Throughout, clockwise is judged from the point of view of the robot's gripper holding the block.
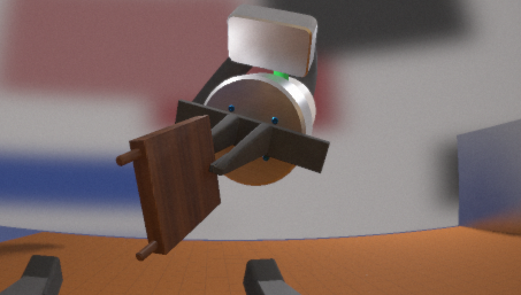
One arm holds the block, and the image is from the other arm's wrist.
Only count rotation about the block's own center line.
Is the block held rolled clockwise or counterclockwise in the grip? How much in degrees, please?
clockwise, 20°

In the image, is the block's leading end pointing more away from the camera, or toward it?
toward

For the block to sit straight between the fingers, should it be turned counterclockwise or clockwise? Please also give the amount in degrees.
counterclockwise, 20°
